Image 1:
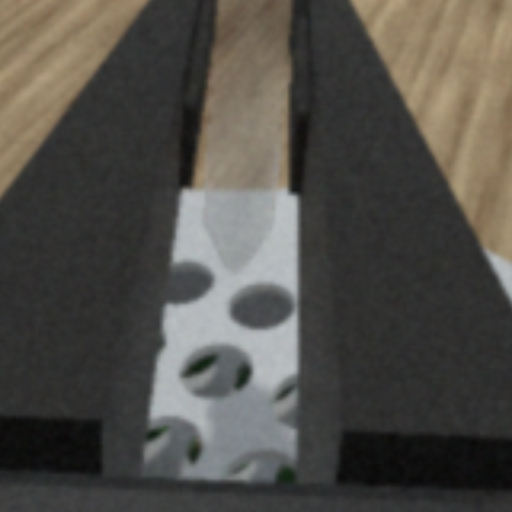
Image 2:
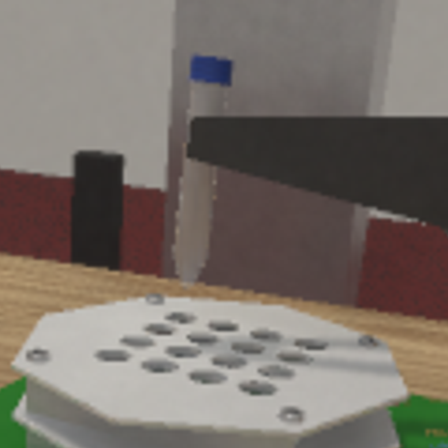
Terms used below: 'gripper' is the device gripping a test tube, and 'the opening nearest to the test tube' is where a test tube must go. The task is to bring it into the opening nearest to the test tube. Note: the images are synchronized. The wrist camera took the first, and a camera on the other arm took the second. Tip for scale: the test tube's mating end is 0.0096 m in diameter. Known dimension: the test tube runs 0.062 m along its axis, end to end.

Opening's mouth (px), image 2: [182, 351]
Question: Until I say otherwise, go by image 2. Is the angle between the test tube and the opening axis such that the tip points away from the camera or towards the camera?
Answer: Towards
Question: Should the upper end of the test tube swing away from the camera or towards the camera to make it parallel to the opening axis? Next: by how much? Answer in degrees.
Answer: Towards, 7 degrees
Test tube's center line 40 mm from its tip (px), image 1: [253, 19]
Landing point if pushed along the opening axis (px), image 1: [241, 369]
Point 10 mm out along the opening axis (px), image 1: [212, 316]
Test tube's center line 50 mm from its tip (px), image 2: [207, 104]
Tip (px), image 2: [186, 287]
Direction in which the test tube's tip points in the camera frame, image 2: [-0.12, 0.94, 0.31]
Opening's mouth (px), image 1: [216, 370]
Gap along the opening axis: 18.3 mm
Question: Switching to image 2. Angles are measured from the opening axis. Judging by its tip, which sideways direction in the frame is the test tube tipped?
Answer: Left
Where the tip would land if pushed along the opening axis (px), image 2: [182, 347]
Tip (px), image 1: [234, 268]
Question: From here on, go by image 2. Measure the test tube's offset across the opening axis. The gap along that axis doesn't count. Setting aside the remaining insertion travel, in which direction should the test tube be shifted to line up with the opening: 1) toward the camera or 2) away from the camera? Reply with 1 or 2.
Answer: 1
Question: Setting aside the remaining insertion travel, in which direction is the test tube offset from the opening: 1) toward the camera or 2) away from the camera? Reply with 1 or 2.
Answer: 2
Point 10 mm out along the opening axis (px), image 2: [184, 318]
